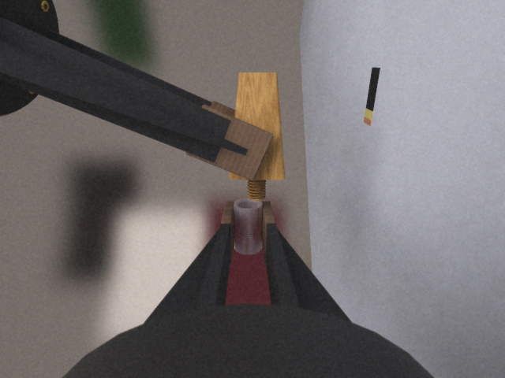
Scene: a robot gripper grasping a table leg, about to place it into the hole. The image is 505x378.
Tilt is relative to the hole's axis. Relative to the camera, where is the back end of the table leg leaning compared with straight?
Away from the camera
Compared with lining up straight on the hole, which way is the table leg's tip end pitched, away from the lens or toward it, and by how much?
Toward the lens, 3°
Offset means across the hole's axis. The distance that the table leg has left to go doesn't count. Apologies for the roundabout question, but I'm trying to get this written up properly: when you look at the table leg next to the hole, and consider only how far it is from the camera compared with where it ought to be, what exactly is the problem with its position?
It's too close to the camera
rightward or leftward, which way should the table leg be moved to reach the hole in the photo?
leftward
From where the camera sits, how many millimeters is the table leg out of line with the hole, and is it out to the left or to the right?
4.6 mm, to the right
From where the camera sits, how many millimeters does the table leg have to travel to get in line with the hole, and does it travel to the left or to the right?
4.6 mm, to the left
